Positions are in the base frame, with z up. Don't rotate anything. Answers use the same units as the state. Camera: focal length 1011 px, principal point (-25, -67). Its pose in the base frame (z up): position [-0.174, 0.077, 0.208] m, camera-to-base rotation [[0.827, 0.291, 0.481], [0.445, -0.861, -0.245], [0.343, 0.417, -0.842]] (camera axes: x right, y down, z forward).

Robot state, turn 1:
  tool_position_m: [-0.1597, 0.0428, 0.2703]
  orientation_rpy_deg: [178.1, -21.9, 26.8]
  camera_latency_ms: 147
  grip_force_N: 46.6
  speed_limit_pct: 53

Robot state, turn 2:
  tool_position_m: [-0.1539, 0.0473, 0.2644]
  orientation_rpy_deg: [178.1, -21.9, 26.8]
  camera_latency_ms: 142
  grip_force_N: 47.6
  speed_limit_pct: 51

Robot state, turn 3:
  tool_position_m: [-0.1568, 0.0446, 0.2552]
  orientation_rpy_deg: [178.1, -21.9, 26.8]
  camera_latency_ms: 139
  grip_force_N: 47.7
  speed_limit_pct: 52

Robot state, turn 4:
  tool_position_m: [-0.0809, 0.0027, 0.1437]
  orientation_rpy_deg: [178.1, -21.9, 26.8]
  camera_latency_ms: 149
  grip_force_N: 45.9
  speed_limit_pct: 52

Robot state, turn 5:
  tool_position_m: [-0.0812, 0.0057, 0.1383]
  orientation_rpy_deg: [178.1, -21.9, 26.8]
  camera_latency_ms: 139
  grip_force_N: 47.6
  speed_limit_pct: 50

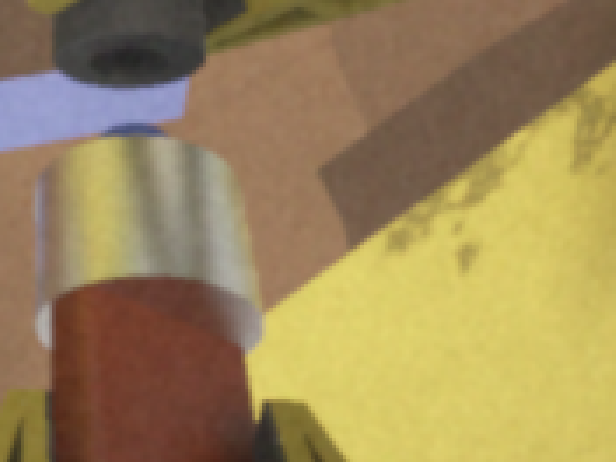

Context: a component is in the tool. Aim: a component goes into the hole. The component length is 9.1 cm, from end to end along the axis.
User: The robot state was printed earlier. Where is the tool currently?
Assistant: [-0.0812, 0.0057, 0.1383]

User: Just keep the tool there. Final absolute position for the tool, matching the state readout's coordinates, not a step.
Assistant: [-0.0812, 0.0057, 0.1383]
